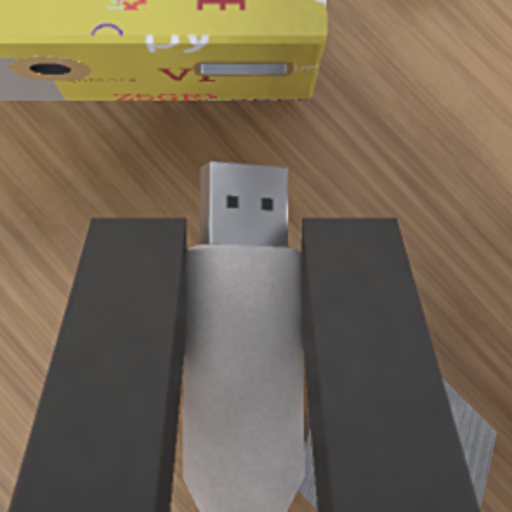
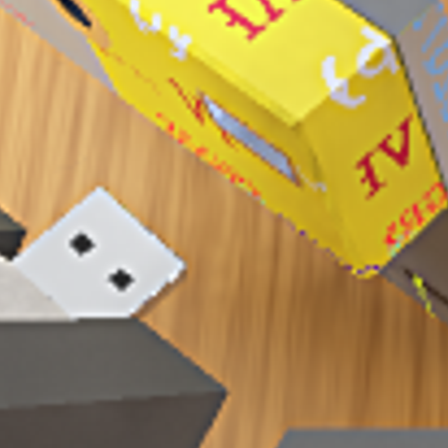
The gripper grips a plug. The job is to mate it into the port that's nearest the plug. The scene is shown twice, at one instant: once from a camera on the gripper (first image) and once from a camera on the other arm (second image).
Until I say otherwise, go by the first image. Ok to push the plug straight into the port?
No. Turn the plug 21 deg anticlockwise, as seen from its back end. Then push it straight in.

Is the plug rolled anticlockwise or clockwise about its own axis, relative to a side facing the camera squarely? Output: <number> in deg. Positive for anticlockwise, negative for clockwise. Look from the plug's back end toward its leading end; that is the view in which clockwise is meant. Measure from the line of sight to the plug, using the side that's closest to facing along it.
-21

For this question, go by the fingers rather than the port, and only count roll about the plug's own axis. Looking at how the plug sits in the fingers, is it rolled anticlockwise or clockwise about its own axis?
Clockwise

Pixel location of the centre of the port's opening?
(243, 68)

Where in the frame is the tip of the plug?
(244, 166)

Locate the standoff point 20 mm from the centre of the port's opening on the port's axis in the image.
(243, 203)

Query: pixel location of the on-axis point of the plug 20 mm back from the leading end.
(244, 306)

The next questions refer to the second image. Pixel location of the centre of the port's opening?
(250, 139)

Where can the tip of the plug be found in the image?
(145, 231)

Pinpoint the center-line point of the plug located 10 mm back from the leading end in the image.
(70, 296)

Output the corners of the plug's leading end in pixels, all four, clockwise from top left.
(100, 184), (188, 264), (189, 276), (103, 198)

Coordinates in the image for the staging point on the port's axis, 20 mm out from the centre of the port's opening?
(104, 265)

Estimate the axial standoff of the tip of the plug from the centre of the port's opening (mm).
14.6 mm

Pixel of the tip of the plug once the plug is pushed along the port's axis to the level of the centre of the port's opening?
(250, 139)

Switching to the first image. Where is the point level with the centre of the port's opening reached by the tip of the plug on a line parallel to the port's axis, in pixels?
(244, 69)
